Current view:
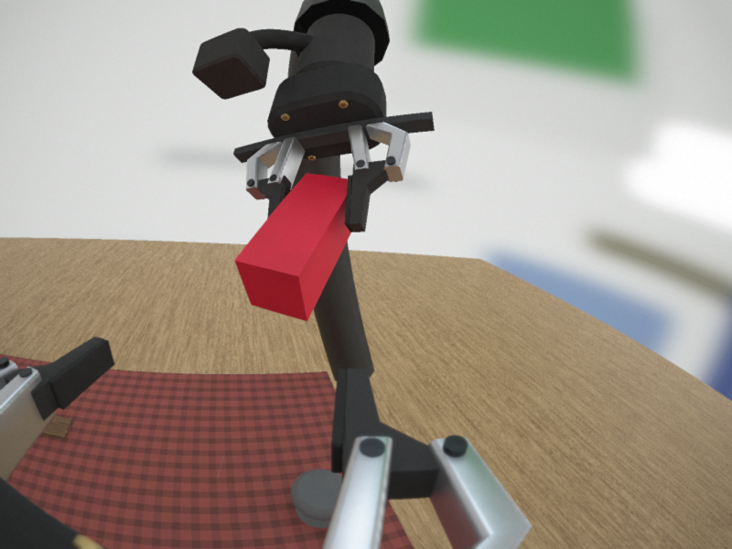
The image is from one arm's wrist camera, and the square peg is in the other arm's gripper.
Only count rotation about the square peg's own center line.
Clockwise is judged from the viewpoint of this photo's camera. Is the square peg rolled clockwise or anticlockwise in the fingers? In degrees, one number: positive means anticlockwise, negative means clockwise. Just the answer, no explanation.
-13
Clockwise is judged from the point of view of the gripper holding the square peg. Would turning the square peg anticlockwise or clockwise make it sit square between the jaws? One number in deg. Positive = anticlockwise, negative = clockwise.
-13
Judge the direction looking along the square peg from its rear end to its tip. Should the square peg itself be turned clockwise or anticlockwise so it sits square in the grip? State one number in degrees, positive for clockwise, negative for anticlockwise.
13
